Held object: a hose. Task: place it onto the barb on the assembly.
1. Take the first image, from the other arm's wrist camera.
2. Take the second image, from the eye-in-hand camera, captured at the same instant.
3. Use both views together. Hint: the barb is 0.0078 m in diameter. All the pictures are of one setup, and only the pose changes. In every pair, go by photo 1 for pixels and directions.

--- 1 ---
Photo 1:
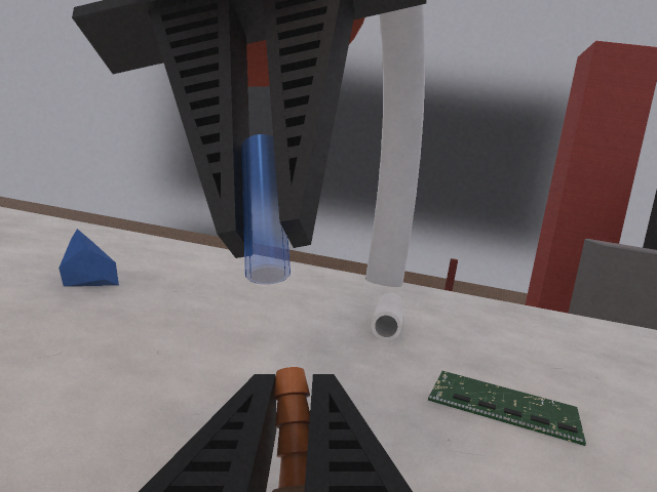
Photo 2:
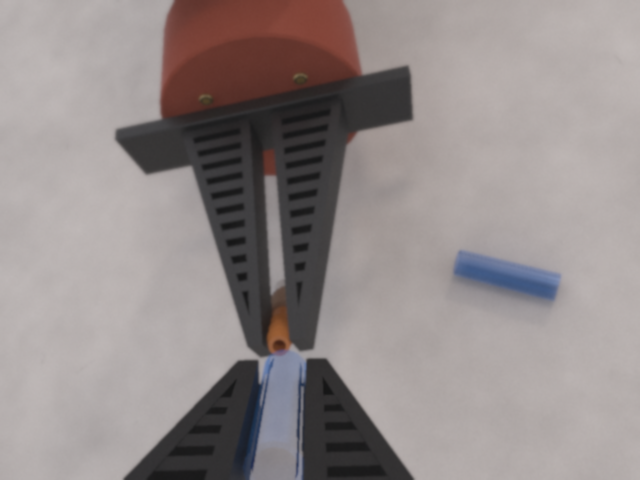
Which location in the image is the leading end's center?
(268,275)

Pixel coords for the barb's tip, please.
(290,371)

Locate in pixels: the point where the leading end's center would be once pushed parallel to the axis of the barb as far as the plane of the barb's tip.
(273,369)

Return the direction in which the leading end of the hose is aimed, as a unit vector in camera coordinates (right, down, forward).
[0.10, 0.87, -0.48]

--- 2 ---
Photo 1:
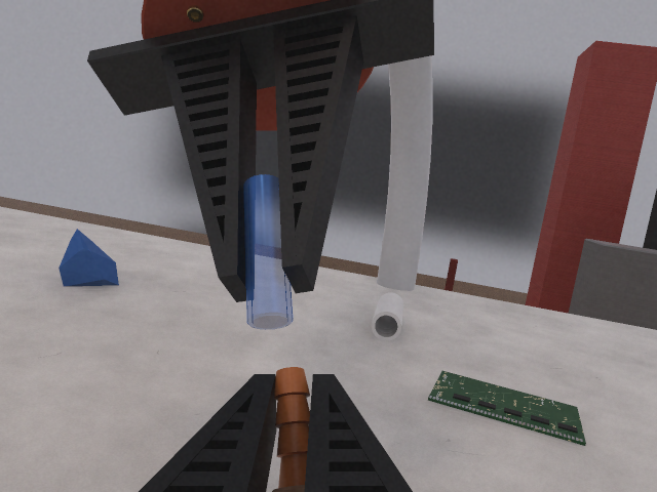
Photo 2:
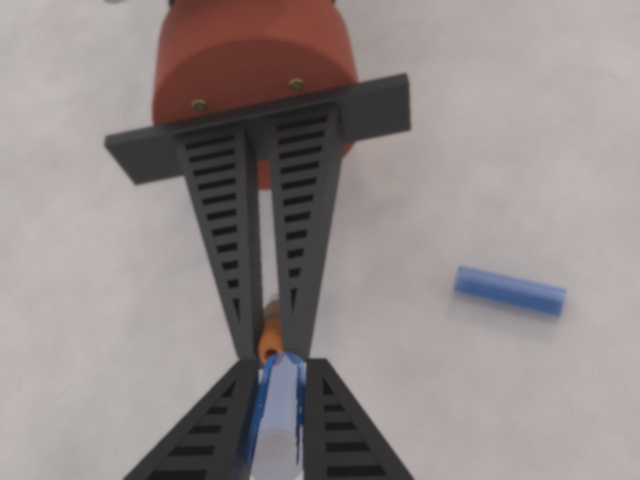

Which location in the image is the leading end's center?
(270,322)

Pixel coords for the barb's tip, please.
(290,371)

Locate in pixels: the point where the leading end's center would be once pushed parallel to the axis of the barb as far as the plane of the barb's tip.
(272,373)

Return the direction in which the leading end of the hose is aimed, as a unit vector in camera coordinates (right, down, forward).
[0.10, 0.87, -0.48]

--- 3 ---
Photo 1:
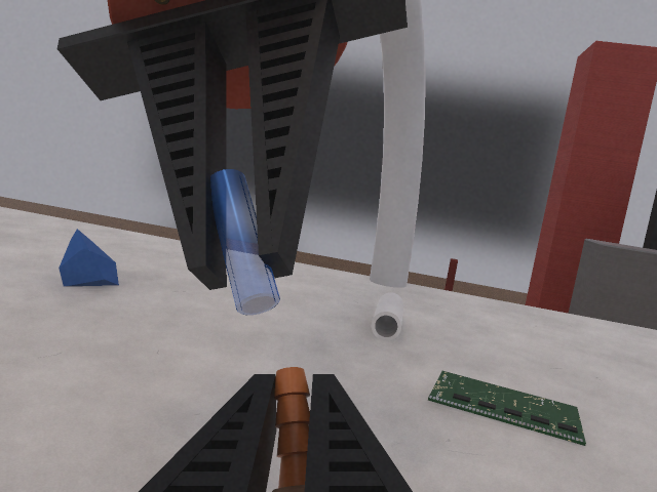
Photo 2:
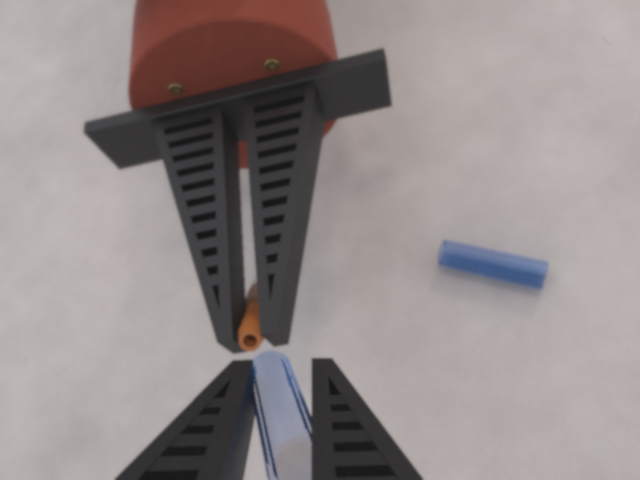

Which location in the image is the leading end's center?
(258,305)

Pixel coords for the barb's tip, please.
(290,371)

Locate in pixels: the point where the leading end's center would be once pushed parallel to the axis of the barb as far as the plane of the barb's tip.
(261,376)

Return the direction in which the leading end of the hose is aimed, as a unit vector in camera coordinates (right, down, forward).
[0.29, 0.82, -0.49]

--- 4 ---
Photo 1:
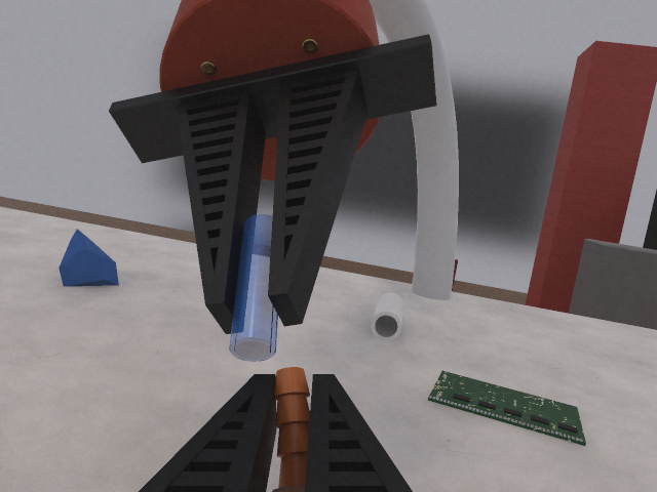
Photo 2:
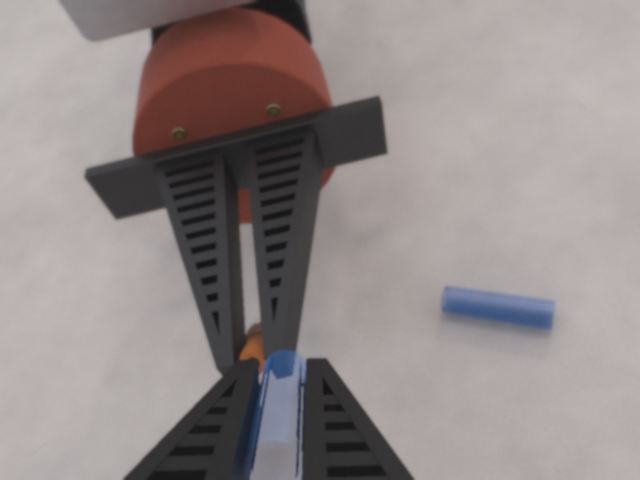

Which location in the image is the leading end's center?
(252,350)

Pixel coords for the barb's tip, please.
(290,371)

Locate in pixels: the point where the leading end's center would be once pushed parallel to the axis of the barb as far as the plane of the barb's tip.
(253,377)

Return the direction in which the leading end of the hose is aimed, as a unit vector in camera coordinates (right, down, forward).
[0.02, 0.76, -0.66]
